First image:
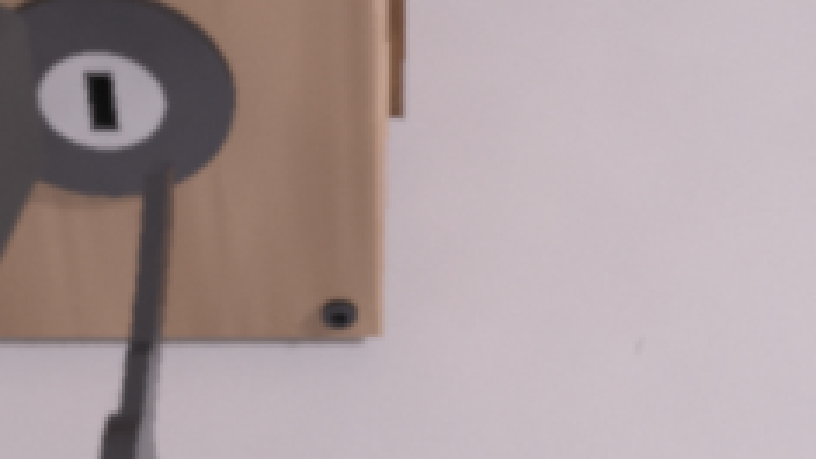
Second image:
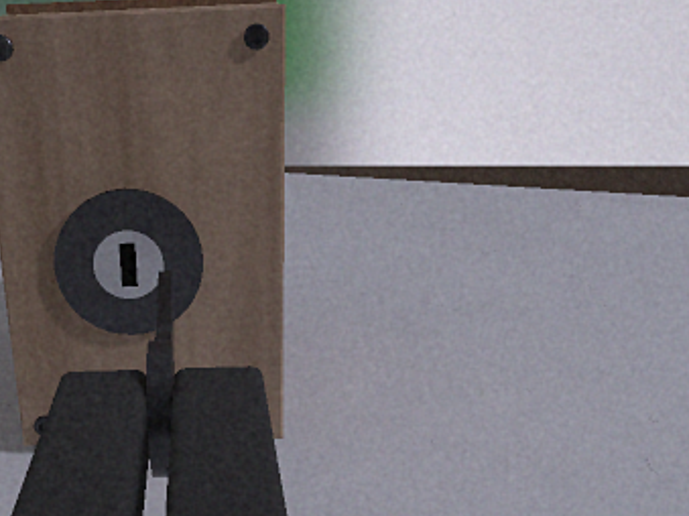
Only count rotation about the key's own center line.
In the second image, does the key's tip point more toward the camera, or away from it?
Away
